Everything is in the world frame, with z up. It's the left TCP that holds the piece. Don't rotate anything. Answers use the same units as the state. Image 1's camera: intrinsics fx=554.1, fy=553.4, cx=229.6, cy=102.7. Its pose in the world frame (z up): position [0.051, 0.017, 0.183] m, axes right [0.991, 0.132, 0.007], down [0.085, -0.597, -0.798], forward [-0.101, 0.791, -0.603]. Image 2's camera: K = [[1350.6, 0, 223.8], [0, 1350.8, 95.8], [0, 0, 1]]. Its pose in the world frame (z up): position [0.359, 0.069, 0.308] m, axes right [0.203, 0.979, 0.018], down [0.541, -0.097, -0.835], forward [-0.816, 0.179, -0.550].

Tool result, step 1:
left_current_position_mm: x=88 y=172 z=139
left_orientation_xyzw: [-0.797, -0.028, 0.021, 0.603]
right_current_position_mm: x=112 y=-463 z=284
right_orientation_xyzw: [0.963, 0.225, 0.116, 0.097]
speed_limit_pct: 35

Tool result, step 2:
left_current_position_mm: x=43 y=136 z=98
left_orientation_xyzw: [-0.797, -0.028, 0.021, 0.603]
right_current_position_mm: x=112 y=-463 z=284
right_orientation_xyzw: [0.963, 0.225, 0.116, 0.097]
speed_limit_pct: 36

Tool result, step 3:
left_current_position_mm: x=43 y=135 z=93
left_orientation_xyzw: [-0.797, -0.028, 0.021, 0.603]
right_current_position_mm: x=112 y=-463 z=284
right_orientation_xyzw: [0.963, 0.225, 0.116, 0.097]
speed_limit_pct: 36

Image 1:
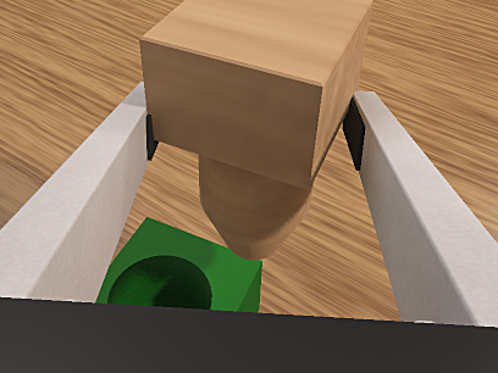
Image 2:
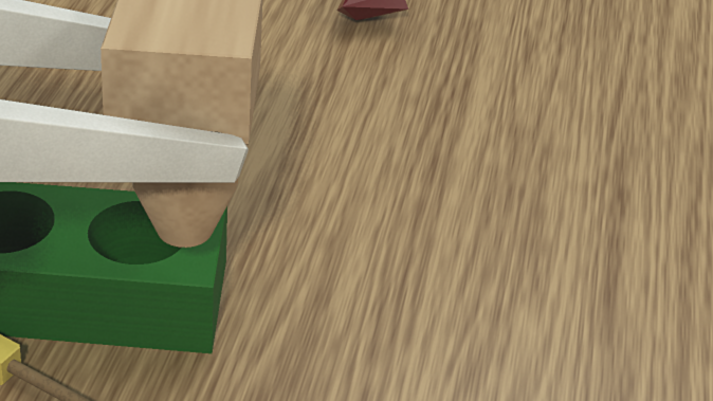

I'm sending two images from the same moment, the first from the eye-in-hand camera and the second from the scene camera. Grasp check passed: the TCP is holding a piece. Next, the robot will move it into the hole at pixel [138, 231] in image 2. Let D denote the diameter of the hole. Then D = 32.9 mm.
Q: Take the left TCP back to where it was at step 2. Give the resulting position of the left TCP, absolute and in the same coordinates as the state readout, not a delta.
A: x=43 y=136 z=98
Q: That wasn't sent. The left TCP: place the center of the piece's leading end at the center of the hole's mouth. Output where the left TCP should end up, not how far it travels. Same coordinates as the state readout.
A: x=15 y=125 z=72
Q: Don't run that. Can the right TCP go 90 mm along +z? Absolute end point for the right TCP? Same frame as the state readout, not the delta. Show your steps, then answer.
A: Now at x=112 y=-463 z=284
Move by x=0 y=0 z=90
x: 112 + 0 = 112
y: -463 + 0 = -463
z: 284 + 90 = 374
So: x=112 y=-463 z=374
